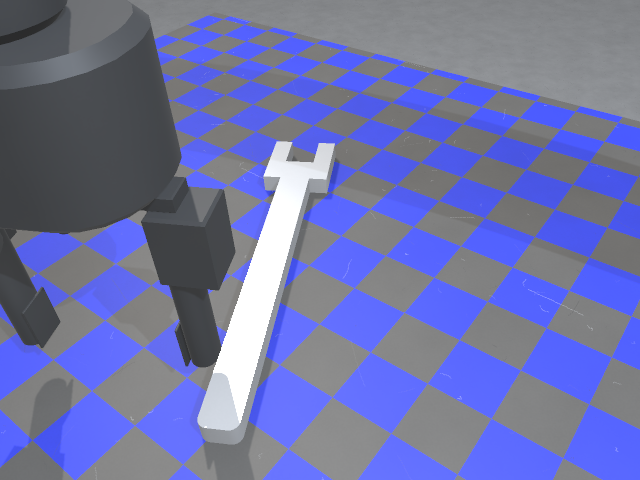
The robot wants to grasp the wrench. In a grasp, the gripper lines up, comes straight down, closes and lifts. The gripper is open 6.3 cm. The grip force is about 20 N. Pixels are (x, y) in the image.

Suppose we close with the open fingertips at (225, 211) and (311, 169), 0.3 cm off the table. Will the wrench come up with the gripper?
No
